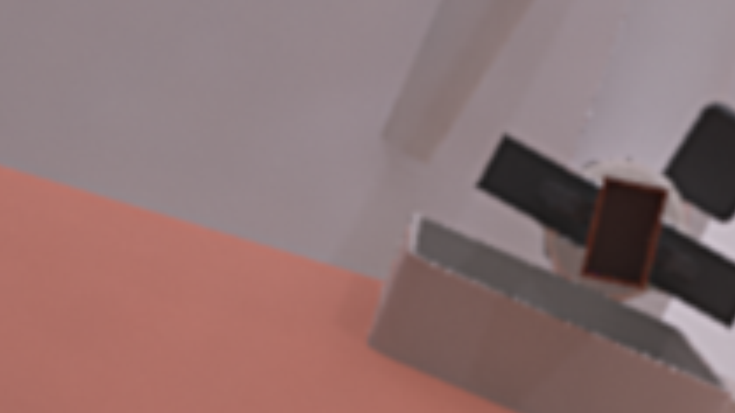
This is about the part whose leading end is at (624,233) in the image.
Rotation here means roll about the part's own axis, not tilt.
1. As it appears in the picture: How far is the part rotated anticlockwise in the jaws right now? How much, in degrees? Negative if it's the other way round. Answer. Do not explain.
+17
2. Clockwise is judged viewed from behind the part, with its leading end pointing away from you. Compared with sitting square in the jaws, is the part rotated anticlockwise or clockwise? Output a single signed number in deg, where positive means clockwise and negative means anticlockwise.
+17
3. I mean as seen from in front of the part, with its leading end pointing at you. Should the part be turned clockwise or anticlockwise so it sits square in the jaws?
clockwise
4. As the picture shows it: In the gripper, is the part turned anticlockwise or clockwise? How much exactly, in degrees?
anticlockwise, 17°
